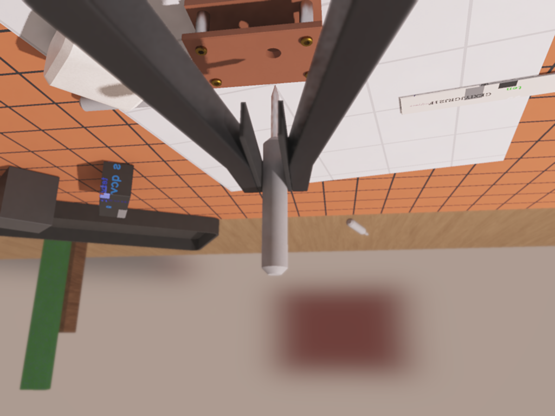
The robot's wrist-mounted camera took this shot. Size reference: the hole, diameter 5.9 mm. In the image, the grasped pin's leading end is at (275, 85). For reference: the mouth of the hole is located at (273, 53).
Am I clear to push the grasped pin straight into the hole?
Yes. It's lined up and straight, so push it straight in.
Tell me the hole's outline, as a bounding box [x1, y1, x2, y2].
[265, 48, 281, 58]
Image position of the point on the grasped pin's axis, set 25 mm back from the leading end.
(275, 149)
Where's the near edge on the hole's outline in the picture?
(273, 48)
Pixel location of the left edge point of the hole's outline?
(265, 53)
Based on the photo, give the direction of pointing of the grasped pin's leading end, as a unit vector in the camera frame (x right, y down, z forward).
[0.00, -0.96, 0.29]
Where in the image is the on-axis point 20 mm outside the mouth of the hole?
(272, 101)
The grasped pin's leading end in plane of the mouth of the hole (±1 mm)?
no
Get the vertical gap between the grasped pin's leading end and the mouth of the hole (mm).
13.1
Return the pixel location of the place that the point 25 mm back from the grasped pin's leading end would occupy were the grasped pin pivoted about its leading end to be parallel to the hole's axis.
(275, 149)
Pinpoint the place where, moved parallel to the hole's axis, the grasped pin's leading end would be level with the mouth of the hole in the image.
(275, 53)
